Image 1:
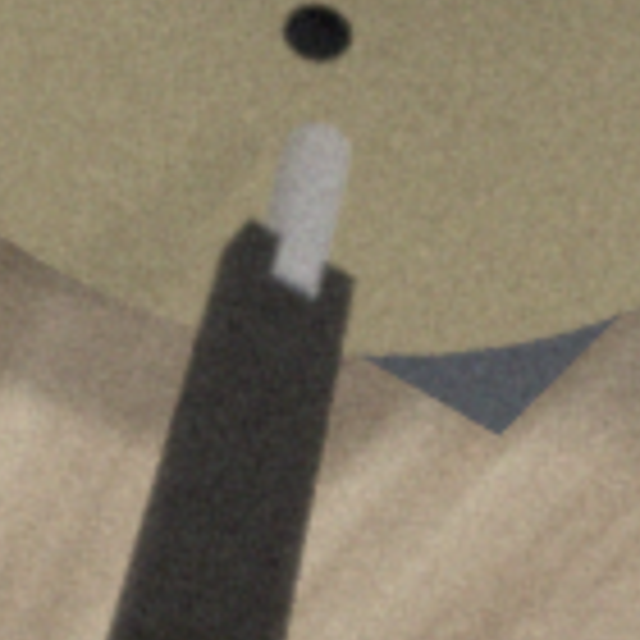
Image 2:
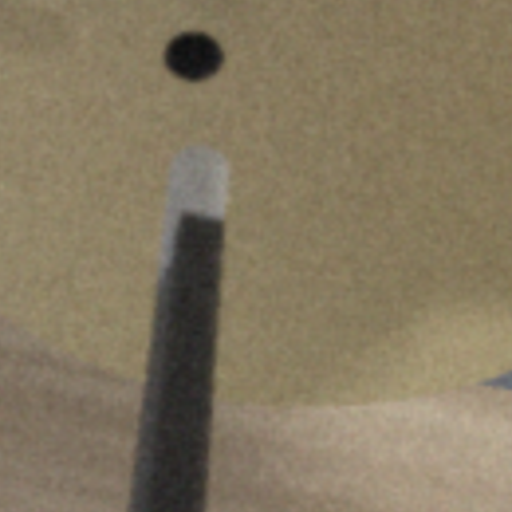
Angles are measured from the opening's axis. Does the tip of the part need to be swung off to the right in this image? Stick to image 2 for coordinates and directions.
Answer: No.
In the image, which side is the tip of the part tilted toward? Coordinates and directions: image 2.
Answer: Right
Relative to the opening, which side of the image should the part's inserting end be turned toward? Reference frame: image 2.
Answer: Left
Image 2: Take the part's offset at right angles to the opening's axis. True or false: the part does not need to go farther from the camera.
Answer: True
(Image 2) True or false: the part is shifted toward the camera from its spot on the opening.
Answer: False
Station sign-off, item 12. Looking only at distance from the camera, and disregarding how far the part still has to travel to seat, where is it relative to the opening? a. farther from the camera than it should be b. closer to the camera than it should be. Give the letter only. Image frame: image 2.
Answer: a
